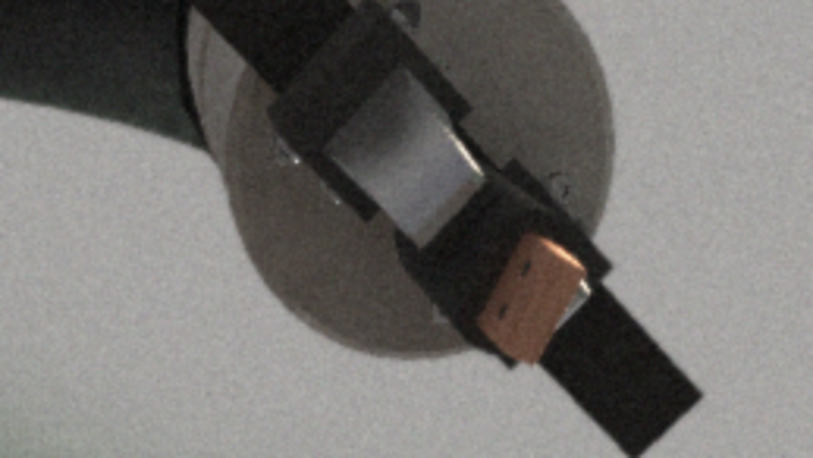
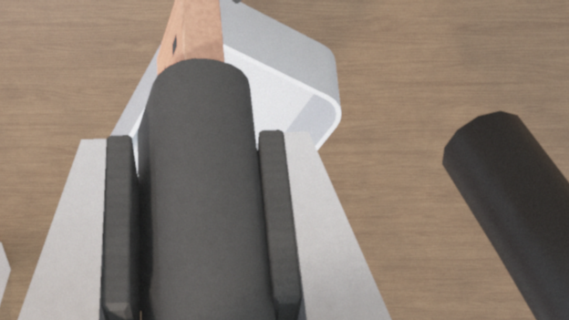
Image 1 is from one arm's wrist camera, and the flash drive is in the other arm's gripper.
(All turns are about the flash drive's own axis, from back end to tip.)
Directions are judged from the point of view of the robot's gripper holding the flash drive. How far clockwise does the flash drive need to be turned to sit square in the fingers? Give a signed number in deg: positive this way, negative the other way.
-16
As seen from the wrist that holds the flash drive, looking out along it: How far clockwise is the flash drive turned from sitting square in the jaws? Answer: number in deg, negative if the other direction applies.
16
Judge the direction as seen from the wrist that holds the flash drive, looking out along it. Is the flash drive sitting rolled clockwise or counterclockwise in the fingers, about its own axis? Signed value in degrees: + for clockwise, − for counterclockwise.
16
